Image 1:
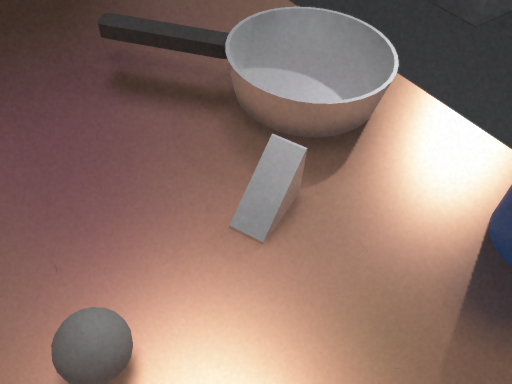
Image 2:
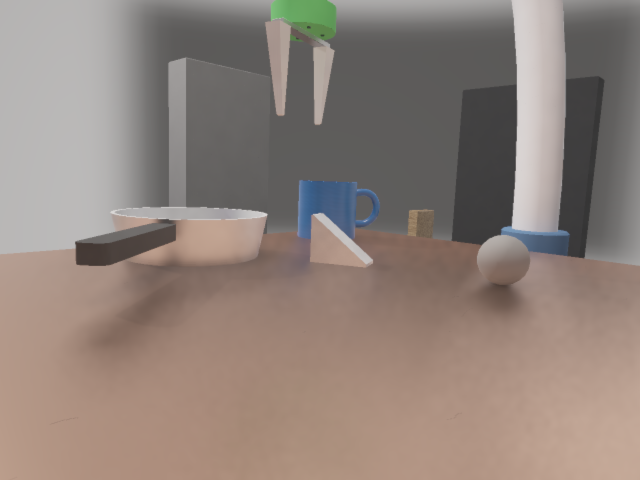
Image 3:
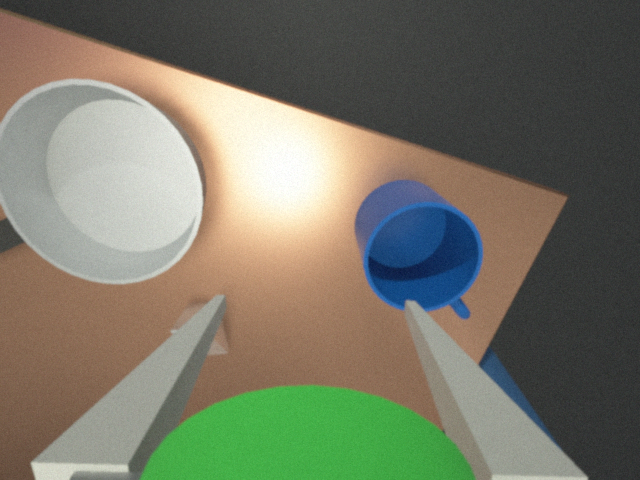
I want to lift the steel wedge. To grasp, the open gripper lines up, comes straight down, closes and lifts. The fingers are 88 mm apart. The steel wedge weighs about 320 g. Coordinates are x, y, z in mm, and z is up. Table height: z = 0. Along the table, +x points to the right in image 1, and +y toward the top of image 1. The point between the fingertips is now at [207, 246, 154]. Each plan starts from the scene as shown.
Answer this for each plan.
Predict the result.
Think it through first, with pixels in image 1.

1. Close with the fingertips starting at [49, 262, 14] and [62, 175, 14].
Open fingertips: [257, 154] and [276, 246]
Their height above the table: 14 mm
Way in: clear.
The fingers overlap it by 29 mm from their tips.
They meet a corner or a slope.
That's too steep for friction to hold.
Answer: It slips out of the fingers as they lift.

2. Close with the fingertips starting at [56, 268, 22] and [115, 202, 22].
Open fingertips: [266, 142] and [353, 210]
Their height above the table: 22 mm
Way in: clear.
The fingers overlap it by 25 mm from their tips.
They meet a corner or a slope.
That's too steep for friction to hold.
Answer: It slips out as the fingers close.
